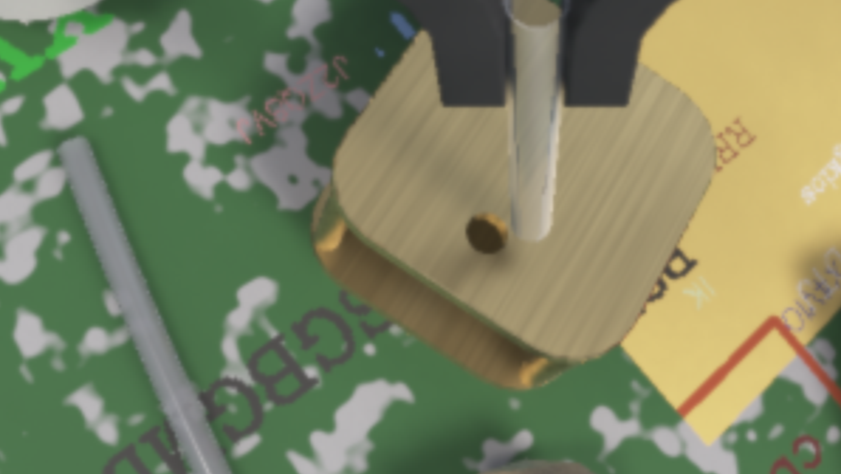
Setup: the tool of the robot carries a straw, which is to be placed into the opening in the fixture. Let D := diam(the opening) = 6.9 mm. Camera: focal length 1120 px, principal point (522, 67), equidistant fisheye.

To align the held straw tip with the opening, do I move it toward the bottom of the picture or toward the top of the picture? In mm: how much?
Up, 0.4 mm
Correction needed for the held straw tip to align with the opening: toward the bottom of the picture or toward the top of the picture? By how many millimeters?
Up, 0.4 mm
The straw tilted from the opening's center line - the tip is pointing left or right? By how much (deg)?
Right, 16°
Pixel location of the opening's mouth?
(487, 233)
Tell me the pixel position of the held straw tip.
(531, 222)
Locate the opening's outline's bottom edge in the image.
(486, 254)
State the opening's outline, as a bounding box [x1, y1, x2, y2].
[466, 212, 507, 254]
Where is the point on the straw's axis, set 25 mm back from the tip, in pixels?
(532, 166)
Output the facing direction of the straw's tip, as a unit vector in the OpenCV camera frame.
[0.00, 0.42, 0.91]
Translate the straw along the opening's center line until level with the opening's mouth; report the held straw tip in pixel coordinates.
(515, 238)
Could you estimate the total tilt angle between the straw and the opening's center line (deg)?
16°
